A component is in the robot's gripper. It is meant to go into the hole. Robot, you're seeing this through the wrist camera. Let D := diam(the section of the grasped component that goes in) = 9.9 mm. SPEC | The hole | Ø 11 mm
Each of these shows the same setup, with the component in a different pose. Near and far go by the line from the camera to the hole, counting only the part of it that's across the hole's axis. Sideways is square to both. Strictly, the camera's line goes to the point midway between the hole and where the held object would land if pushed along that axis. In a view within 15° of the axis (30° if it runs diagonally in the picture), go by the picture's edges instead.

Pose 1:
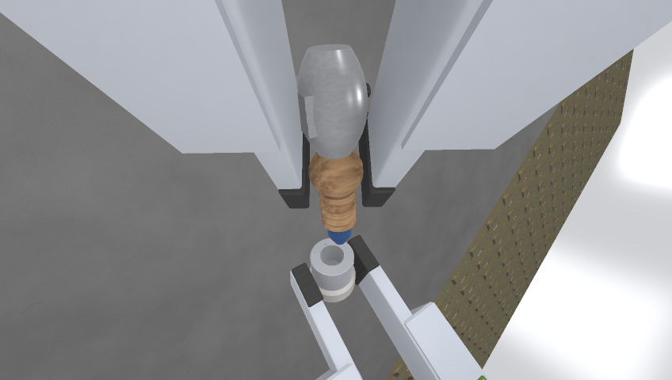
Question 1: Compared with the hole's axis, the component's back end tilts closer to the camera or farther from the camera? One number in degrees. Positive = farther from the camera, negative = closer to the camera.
3
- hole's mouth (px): (332, 255)
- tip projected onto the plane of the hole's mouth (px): (339, 254)

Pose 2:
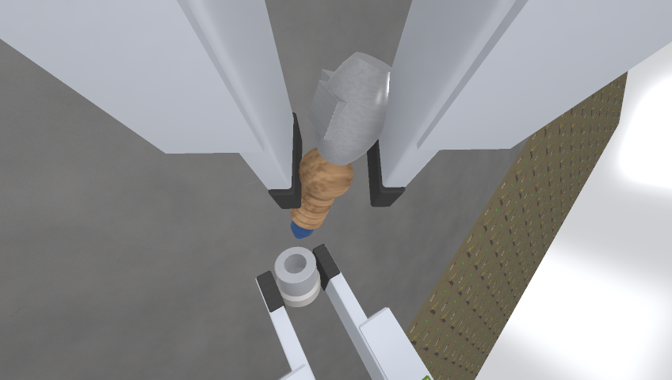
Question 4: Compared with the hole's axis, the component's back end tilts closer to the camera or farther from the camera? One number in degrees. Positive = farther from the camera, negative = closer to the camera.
-6
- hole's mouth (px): (295, 263)
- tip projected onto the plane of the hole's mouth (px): (303, 262)

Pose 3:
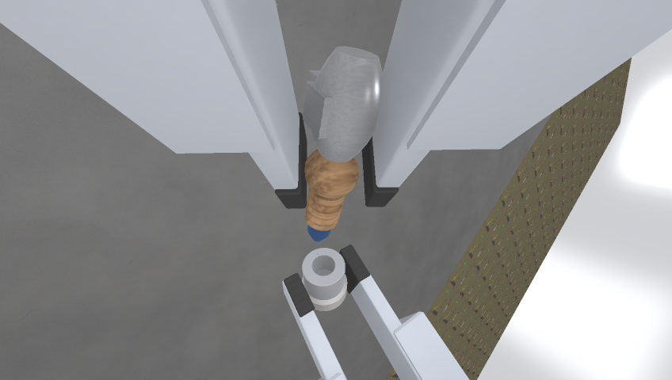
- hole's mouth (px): (323, 265)
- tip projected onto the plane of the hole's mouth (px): (318, 258)

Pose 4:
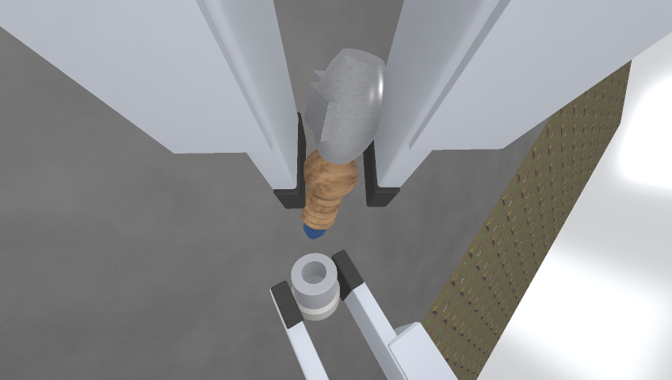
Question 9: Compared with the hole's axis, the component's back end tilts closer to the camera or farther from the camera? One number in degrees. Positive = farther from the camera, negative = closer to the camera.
-3
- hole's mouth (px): (314, 272)
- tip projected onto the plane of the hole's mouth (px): (314, 251)

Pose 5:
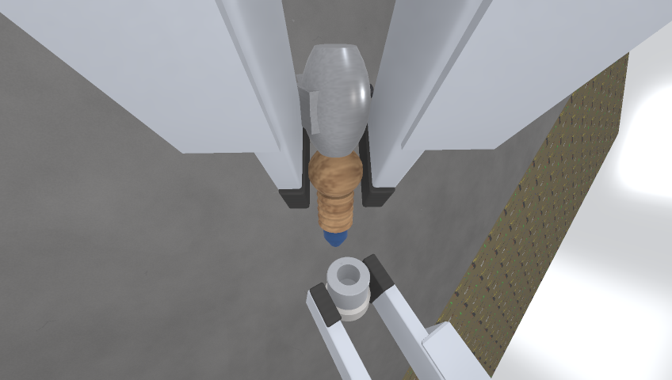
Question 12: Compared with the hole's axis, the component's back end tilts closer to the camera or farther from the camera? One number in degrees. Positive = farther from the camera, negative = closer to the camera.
3
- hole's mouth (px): (348, 274)
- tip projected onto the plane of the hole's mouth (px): (335, 269)

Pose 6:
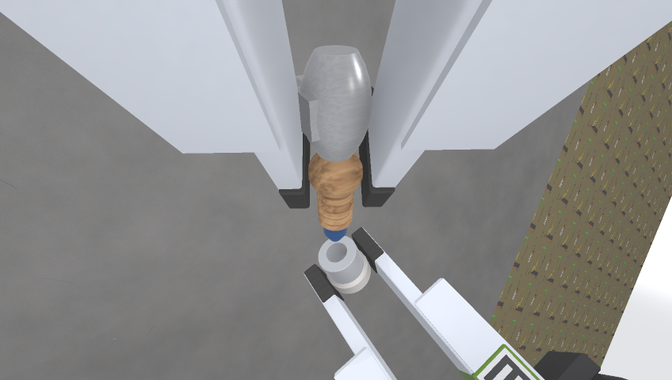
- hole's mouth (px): (336, 252)
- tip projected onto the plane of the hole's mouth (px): (346, 255)
